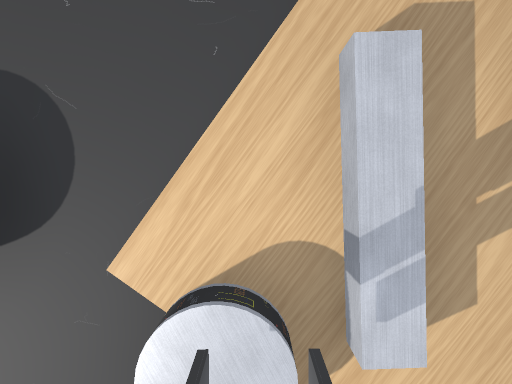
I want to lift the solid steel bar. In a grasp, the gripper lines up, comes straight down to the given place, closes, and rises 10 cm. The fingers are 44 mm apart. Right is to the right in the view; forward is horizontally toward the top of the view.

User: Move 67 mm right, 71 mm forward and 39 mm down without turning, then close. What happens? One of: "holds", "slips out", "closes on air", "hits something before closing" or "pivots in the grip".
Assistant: holds

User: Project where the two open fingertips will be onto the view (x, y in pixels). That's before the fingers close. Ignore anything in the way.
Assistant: [340, 204] and [419, 203]
